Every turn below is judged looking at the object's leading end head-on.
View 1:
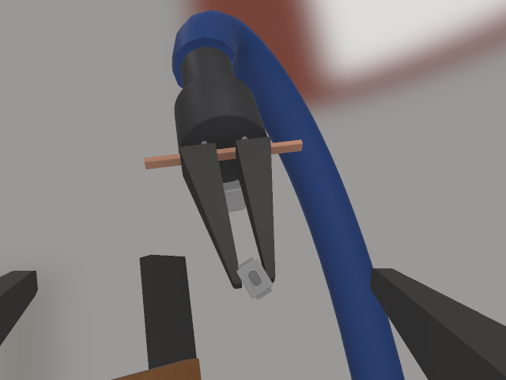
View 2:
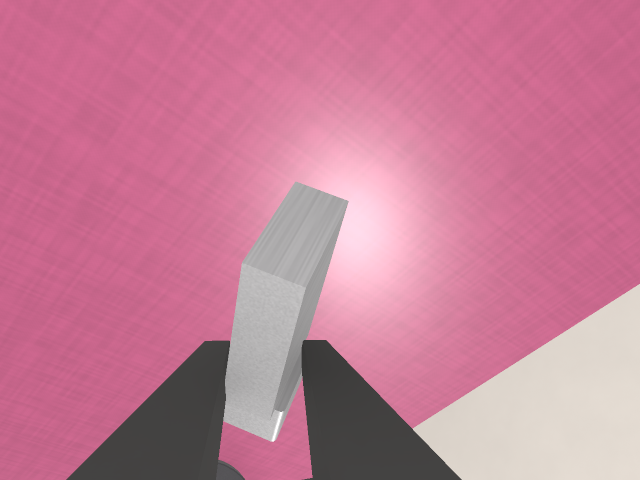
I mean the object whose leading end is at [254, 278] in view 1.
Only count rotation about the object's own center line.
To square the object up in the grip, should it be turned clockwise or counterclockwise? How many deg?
Clockwise, 22.2°
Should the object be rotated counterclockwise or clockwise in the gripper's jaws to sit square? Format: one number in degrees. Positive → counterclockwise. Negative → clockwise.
-22.2
